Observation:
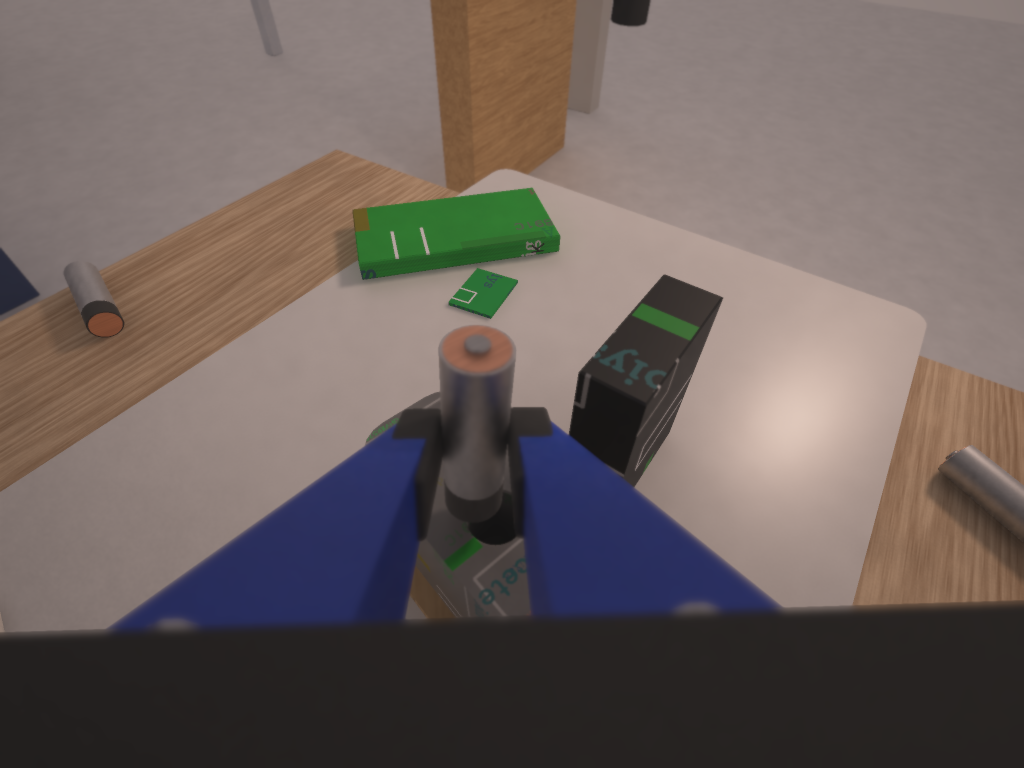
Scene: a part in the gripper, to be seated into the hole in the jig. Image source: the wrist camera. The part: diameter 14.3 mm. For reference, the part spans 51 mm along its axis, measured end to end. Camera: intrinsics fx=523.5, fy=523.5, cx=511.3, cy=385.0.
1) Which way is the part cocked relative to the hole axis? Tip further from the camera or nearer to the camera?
Nearer
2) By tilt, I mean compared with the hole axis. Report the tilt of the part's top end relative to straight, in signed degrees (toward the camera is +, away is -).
-3.3°
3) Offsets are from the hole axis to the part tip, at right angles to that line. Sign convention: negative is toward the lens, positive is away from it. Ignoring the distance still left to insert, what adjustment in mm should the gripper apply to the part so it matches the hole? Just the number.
-1.9
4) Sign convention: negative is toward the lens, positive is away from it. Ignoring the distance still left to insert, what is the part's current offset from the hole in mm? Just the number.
1.9
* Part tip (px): [473, 498]
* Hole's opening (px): [495, 516]
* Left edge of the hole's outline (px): [466, 518]
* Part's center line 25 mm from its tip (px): [475, 434]
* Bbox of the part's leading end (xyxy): [444, 474, 501, 523]
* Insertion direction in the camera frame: [-0.01, 0.66, 0.75]
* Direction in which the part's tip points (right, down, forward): [-0.07, 0.70, 0.71]
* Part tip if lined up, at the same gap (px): [495, 503]
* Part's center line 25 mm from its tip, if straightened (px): [468, 440]
